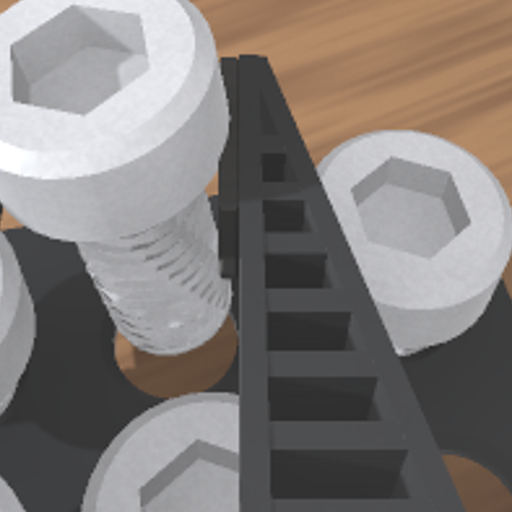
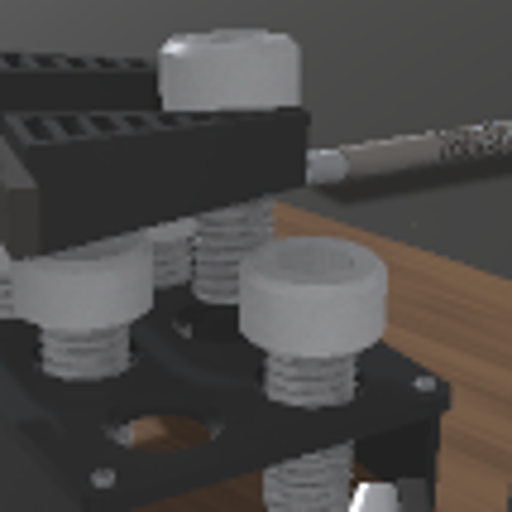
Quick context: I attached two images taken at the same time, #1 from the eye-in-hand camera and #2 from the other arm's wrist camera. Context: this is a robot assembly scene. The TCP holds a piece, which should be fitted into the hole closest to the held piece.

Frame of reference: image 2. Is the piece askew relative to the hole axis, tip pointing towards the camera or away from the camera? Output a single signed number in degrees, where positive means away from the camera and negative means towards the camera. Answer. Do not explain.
-7.7
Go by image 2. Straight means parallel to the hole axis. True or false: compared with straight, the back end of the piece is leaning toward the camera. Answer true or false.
false
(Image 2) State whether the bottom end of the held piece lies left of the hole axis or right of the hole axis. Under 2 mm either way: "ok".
Right
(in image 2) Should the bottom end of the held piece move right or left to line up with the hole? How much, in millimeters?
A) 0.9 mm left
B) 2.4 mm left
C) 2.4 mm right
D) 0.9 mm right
B
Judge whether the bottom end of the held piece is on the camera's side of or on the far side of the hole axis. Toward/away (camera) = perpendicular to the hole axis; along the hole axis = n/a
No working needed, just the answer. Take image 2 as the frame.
Far side
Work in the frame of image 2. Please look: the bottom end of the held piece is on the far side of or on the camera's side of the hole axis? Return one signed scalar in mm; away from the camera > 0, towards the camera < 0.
1.0
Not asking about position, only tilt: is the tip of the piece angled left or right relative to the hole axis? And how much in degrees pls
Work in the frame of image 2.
1.5° right
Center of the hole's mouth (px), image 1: [175, 332]
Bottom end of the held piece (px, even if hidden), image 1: [173, 300]
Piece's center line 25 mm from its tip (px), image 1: [140, 216]
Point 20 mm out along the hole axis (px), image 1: [168, 274]
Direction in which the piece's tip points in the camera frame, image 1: [0.14, 0.65, 0.75]
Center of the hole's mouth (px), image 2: [224, 319]
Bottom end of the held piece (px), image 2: [235, 293]
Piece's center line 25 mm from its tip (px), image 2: [232, 187]
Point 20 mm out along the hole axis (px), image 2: [224, 240]
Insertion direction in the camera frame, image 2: [0.00, 0.90, 0.43]
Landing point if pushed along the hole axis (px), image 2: [235, 318]
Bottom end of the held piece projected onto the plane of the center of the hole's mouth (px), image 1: [175, 317]
